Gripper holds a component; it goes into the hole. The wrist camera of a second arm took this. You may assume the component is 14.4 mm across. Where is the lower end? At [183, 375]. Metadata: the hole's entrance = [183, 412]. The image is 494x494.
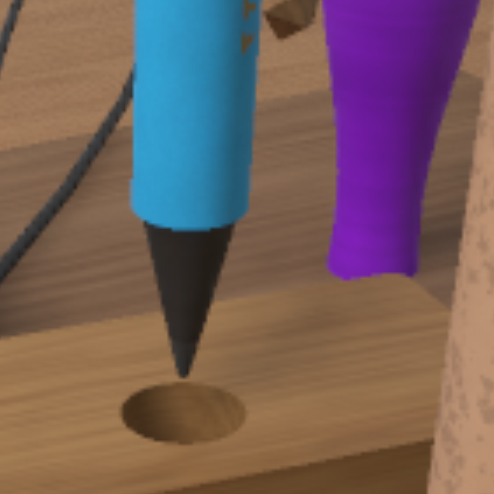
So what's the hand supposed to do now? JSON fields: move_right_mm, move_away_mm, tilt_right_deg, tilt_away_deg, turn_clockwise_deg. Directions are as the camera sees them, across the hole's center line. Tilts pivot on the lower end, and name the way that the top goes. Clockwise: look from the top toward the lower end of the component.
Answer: {"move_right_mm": 0.2, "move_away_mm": -0.5, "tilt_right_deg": 0, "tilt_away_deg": 1, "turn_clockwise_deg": 0}
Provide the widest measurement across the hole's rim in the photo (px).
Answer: 126
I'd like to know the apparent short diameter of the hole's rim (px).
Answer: 62
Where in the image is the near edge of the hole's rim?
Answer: [182, 444]
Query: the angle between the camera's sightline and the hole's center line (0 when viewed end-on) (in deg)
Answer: 60.9
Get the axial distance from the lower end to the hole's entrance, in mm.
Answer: 5.3
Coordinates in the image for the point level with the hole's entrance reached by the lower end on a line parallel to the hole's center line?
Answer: [181, 410]
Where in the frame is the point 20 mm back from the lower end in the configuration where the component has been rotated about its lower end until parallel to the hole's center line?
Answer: [187, 232]
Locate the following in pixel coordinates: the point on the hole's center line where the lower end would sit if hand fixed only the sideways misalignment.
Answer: [184, 376]
